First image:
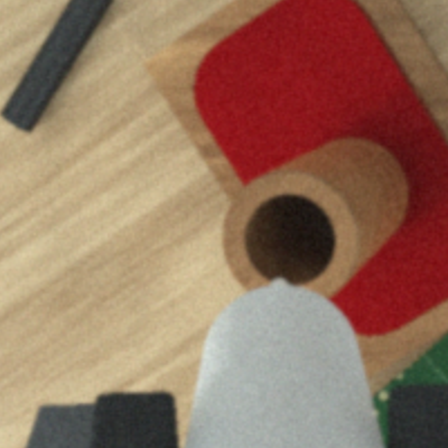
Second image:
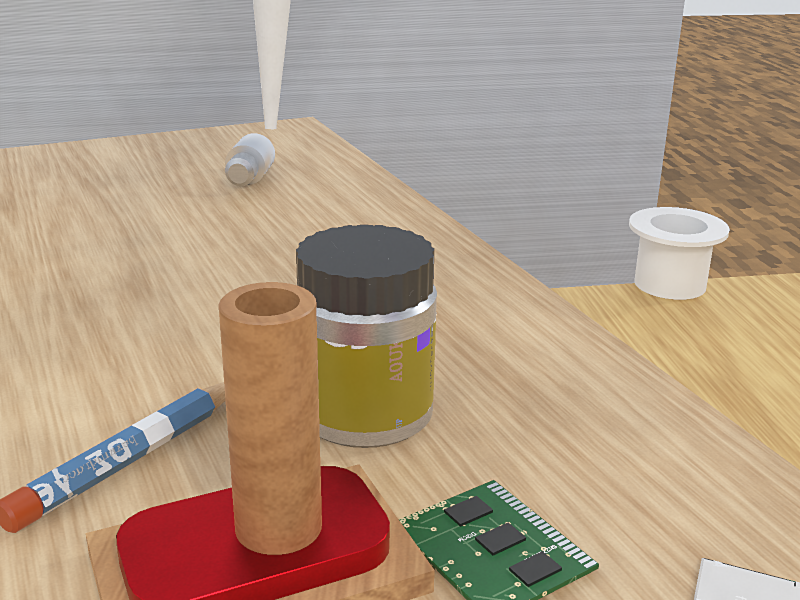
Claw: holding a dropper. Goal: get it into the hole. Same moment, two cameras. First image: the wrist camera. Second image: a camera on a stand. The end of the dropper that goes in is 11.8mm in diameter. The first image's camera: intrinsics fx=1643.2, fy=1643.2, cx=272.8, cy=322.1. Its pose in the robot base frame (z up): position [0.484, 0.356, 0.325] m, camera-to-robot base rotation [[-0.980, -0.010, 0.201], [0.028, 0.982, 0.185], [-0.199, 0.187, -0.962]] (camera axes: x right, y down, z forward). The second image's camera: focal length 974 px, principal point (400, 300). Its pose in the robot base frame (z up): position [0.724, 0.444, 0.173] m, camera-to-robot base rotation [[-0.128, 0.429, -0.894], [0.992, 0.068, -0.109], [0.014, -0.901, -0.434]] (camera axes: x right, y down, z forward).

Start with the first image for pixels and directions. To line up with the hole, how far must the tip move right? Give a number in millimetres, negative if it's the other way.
-5.9
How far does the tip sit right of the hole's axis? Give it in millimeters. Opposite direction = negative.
5.9
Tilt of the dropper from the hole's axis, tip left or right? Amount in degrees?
12° left
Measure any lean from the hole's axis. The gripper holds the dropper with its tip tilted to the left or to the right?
The tip is tilted to the left.
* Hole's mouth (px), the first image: (289, 240)
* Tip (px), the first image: (279, 287)
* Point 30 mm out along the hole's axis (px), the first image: (248, 270)
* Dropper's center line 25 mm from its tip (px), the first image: (280, 322)
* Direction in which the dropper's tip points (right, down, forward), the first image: [0.00, -0.19, 0.98]
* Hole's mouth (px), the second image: (267, 301)
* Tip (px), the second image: (270, 128)
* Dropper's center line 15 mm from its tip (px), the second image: (271, 55)
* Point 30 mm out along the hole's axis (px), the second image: (261, 173)
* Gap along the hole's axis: 38.0 mm
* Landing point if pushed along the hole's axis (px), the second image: (277, 290)
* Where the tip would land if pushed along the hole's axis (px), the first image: (327, 246)
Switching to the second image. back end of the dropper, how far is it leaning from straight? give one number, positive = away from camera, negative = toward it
+11°
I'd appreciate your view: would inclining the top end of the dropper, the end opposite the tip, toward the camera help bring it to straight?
Yes
